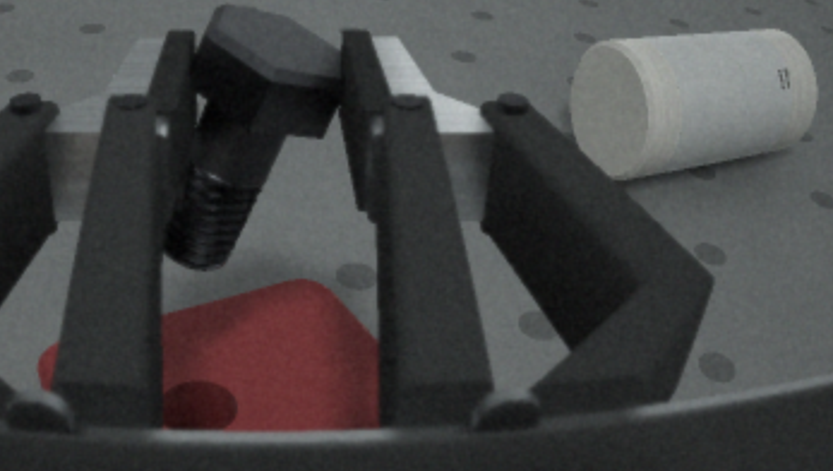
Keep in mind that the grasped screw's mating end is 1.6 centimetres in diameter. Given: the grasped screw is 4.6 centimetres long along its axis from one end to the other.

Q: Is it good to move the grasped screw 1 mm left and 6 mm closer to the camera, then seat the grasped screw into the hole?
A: No. Tilt the grasped screw's back end 21 deg left and 5 deg farther from the camera, pivoting on its tip. Then make that move, and guide it straight in.
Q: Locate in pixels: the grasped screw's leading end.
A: [191, 245]
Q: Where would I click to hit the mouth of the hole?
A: [197, 407]
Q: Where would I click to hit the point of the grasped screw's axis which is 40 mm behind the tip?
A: [267, 71]
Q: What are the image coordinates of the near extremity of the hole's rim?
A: [199, 436]
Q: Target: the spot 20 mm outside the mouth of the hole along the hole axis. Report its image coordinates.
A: [192, 339]
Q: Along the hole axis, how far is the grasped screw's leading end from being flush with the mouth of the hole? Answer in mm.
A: 39 mm
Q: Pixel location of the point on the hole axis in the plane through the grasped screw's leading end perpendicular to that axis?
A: [187, 262]
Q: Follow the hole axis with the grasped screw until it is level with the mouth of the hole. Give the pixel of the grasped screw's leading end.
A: [199, 389]
